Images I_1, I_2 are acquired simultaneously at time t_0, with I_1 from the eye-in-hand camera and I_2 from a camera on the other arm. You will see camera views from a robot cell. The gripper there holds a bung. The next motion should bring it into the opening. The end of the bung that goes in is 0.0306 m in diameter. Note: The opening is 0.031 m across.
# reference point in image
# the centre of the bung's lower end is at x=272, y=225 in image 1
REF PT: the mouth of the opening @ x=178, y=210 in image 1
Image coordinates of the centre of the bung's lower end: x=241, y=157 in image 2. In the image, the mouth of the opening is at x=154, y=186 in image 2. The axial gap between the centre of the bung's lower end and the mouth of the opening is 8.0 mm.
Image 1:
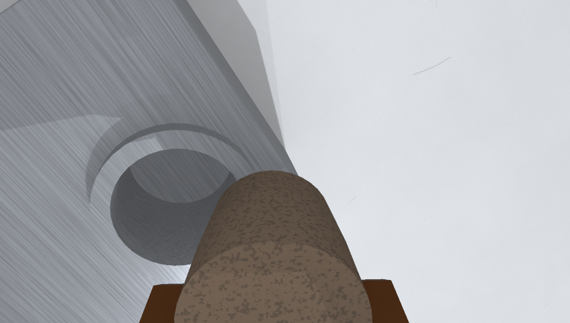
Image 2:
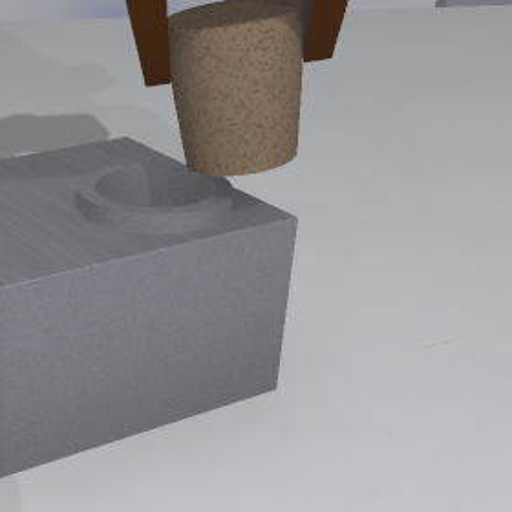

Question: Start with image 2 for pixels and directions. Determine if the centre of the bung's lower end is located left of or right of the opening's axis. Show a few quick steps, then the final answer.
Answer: Leading end at x=241, y=157, opening at x=154, y=186
Gap along the axis ≈ 8.0 mm
Pushed straight in, it lands at x=238, y=188
Its miss has a component of 83.4 px right
Scale that way ≈ 3.94 px/mm
Offset = 83.4 / 3.94 = 21.2 mm
So: Right
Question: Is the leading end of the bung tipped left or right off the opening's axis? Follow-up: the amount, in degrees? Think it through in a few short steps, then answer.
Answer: Leading end at x=241, y=157
30 mm back along its center line: x=233, y=31
If it were straight, that would be at x=252, y=30
The difference has a component of 19.1 px left
At about 4.32 px/mm, that's 19.1 / 4.32 = 4.4 mm
Its back end leans asin(4.4 / 30) = 8° that way, so its leading end points right
So: 8 degrees right
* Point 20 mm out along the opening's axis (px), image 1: x=176, y=256
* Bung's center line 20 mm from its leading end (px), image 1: x=272, y=276
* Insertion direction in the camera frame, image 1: [-0.18, -0.37, 0.91]
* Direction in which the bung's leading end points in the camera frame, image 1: [-0.03, -0.36, 0.93]
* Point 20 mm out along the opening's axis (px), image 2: x=158, y=107
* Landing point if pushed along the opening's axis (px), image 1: x=267, y=209
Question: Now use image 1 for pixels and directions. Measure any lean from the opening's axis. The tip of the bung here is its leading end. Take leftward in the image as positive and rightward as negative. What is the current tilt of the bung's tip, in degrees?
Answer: -8°
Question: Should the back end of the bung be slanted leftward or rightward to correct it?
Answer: It should be slanted rightward.
